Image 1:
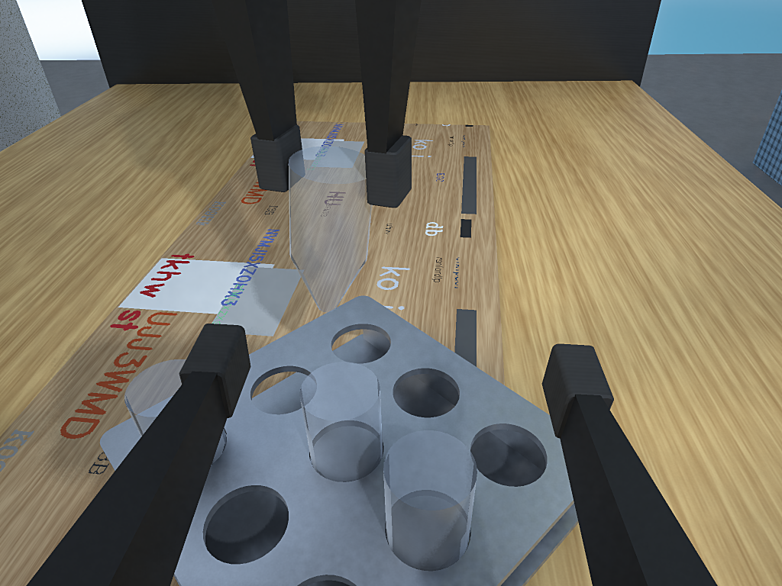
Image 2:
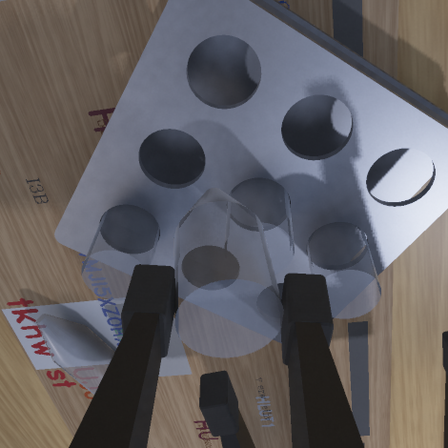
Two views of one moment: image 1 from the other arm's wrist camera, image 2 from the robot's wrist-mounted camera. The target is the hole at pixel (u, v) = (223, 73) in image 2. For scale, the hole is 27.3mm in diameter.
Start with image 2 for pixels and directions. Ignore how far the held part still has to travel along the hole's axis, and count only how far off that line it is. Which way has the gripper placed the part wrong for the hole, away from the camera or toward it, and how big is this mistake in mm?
Away from the camera, 27 mm.
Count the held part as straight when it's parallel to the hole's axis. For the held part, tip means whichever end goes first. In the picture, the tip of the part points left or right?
left
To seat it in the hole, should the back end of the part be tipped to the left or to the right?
left
